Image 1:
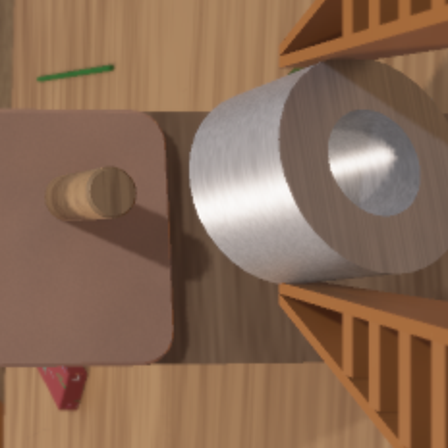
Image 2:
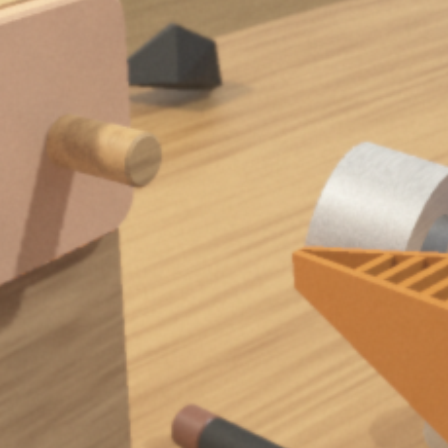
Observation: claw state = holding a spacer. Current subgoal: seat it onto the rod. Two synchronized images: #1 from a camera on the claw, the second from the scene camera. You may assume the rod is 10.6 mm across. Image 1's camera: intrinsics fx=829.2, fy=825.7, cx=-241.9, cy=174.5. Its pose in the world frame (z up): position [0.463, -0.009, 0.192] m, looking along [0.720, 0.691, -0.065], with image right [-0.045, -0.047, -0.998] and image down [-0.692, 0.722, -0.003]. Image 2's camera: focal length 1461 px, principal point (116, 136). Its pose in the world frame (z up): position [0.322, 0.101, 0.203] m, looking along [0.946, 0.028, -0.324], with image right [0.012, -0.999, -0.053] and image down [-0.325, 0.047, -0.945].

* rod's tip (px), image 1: (112, 192)
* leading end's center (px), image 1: (273, 186)
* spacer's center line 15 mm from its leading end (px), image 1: (367, 163)
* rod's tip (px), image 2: (145, 160)
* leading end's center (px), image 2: (342, 224)
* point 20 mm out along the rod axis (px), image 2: (231, 182)
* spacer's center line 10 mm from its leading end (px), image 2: (397, 243)
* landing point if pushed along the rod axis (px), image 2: (139, 171)
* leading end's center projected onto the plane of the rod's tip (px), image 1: (120, 202)
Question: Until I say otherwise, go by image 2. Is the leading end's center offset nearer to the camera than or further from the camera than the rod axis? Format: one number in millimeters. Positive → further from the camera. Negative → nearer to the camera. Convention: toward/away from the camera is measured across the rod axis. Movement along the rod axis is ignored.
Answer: -1
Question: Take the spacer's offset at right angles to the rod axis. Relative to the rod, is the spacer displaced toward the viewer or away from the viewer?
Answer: Toward the viewer
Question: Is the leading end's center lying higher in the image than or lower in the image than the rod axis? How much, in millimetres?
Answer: lower, 2 mm
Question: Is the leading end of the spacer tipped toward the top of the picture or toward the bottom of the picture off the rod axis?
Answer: up
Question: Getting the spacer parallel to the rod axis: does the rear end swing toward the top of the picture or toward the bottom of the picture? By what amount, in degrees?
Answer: up, 4°
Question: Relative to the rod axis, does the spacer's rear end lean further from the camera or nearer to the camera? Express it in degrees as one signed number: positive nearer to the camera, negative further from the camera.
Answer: -11
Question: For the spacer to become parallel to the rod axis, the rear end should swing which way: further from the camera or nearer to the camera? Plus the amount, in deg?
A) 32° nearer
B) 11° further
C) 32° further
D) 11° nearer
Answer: D
